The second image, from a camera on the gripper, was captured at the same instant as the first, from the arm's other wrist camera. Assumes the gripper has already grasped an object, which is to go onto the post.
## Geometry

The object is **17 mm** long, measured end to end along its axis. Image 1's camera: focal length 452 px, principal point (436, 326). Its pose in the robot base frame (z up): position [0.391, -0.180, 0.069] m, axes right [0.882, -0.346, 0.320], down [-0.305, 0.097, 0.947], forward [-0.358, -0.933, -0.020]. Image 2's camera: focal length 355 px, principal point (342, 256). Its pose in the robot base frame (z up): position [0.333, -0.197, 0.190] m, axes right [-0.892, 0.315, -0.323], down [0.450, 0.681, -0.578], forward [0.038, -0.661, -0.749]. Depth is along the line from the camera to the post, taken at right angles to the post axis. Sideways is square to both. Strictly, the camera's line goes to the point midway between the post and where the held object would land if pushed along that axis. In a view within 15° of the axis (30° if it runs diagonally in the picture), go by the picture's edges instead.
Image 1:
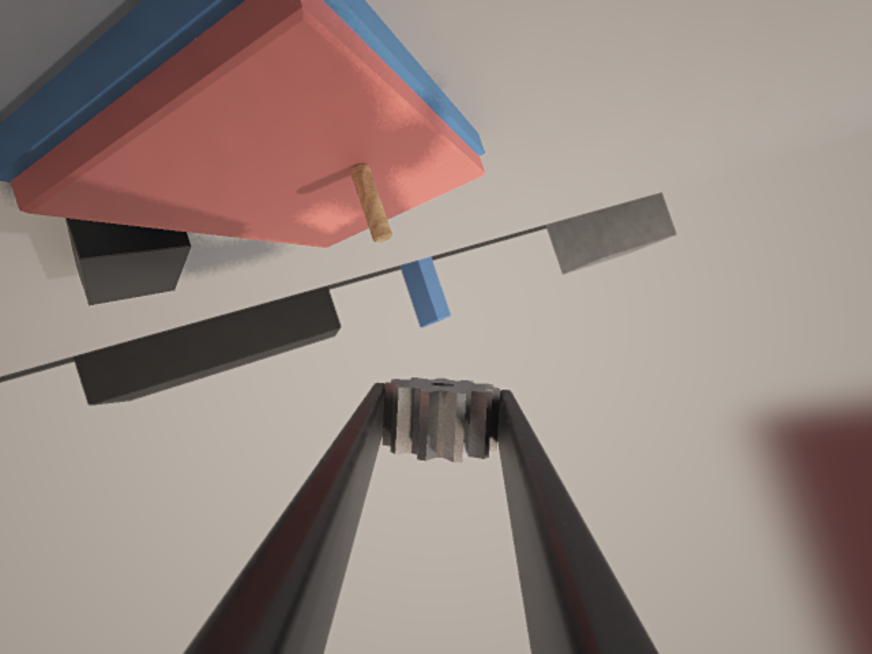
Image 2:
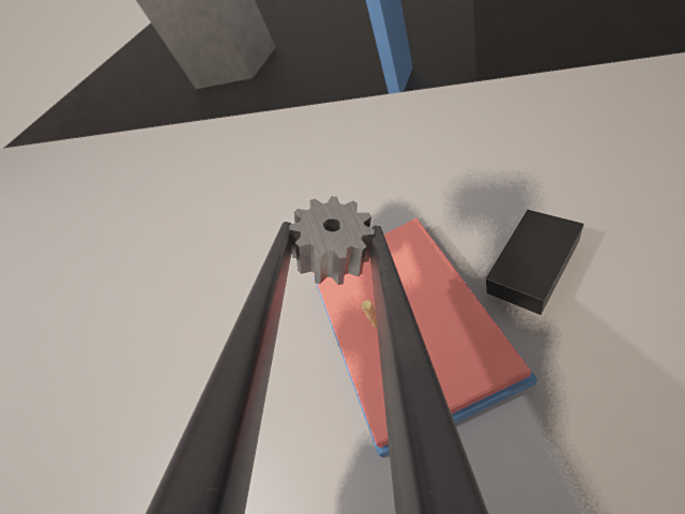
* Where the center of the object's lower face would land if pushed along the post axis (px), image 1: (393, 237)
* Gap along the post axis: 43.9 mm
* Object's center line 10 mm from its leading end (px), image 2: (331, 237)
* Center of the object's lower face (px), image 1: (442, 384)
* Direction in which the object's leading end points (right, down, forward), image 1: [0.05, -1.00, 0.00]
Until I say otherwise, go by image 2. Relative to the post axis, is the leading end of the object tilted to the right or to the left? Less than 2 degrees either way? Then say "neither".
Left
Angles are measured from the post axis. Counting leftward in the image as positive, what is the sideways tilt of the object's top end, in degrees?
-20°
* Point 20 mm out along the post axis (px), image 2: (354, 283)
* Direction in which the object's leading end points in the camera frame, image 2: [-0.05, 0.62, 0.79]
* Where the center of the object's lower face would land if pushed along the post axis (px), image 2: (361, 304)
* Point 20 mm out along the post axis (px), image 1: (406, 307)
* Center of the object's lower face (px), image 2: (331, 253)
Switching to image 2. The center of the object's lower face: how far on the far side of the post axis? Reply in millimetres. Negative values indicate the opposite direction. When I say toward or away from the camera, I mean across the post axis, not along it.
1.9
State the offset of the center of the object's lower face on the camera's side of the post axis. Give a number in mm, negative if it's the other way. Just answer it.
-1.9
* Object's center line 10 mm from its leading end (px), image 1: (440, 420)
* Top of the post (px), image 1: (383, 239)
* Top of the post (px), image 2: (366, 304)
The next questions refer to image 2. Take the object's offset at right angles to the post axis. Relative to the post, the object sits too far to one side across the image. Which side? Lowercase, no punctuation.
left
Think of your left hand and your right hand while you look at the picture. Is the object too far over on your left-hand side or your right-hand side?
It's too far over on the left-hand side.
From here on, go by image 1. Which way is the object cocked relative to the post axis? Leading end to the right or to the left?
Right
